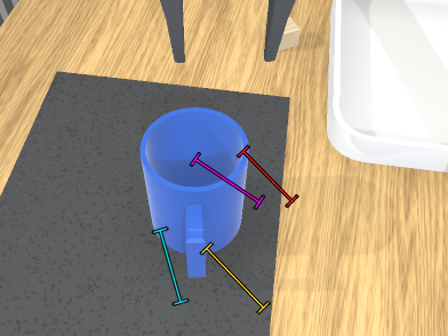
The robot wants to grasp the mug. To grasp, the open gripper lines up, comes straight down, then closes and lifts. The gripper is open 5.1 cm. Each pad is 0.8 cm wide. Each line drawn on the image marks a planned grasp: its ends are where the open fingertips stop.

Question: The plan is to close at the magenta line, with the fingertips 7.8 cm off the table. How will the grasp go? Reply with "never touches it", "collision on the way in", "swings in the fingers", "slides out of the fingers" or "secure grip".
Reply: secure grip
